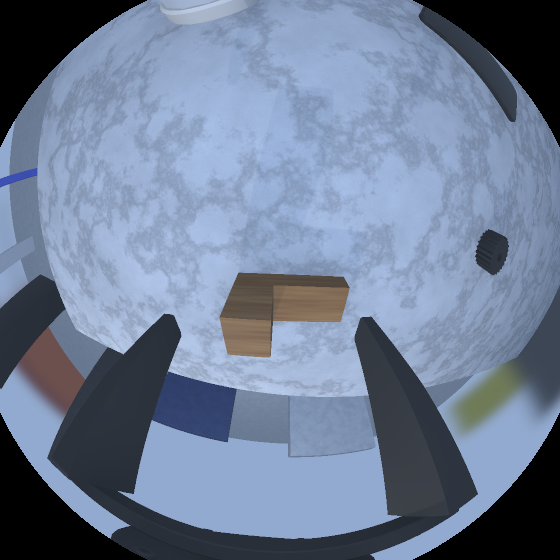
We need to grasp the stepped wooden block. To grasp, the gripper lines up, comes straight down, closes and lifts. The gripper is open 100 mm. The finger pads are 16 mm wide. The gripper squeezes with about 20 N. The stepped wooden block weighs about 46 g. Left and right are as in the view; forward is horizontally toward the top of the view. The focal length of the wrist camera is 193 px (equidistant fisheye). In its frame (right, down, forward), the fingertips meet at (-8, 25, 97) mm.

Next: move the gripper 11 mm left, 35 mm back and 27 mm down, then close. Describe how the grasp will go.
It's held firmly, and lifts cleanly.
